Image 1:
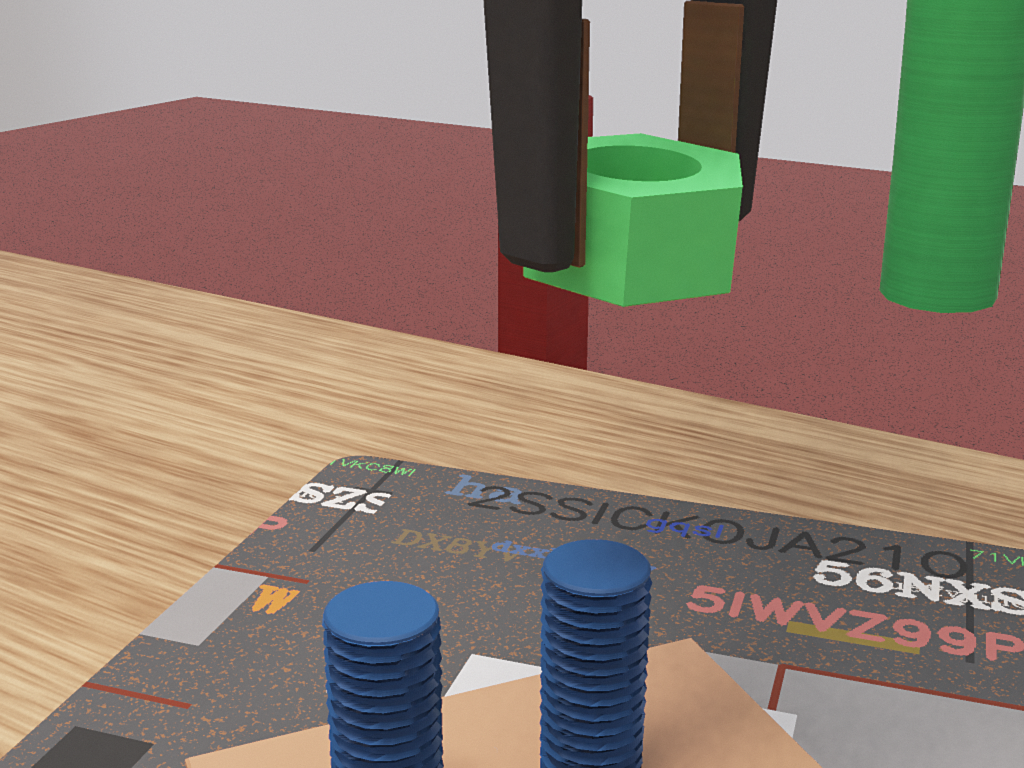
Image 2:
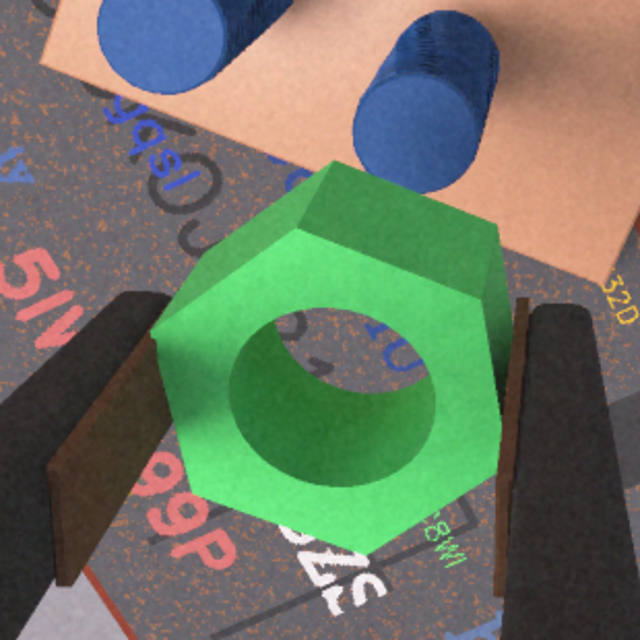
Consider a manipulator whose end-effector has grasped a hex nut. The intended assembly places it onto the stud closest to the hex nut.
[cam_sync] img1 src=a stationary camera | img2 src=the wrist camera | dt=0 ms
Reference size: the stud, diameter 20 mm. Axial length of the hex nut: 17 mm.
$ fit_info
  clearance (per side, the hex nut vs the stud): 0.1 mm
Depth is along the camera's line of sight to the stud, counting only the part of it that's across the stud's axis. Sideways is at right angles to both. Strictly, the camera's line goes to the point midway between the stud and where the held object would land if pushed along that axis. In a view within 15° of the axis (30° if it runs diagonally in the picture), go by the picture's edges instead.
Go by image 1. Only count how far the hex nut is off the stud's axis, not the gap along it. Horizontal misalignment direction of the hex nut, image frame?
right
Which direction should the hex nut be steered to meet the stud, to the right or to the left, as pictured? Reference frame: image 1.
It should be steered to the left.
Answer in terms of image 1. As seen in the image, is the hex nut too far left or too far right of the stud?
Too far right
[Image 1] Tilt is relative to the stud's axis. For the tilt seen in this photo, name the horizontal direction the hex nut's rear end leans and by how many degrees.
Right, 2°
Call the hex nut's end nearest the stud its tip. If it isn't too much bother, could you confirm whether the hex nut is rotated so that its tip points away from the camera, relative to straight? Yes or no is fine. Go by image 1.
Yes
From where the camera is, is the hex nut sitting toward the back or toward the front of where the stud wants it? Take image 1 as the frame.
front
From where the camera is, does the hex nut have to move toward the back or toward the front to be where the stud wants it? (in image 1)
back
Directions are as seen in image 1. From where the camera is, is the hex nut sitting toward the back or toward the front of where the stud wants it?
front
